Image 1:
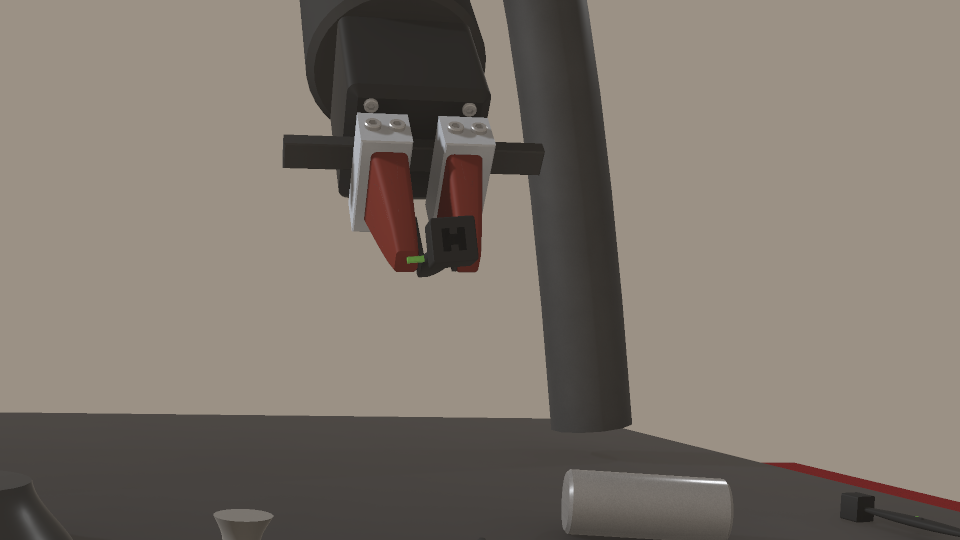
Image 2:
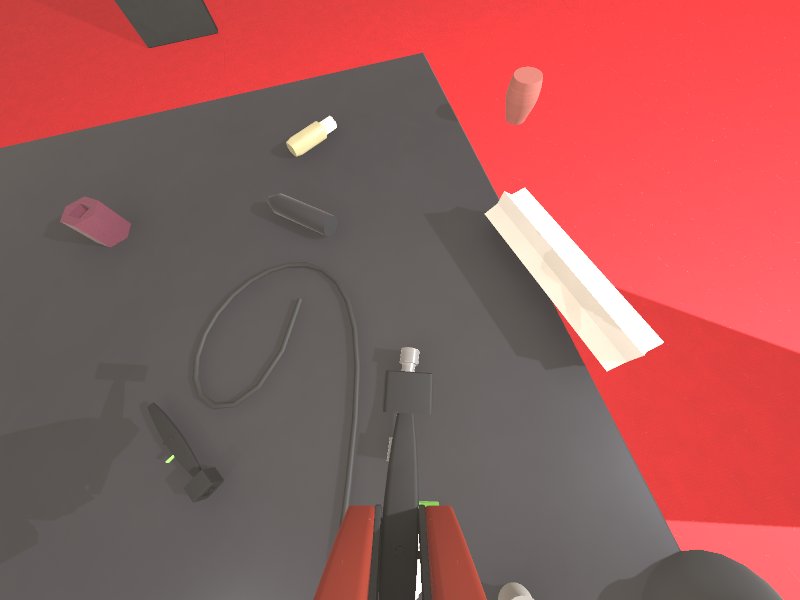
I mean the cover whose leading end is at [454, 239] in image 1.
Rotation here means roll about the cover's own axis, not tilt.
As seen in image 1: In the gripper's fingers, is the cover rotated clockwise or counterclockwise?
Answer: Counterclockwise
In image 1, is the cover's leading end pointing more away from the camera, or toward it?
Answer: Toward
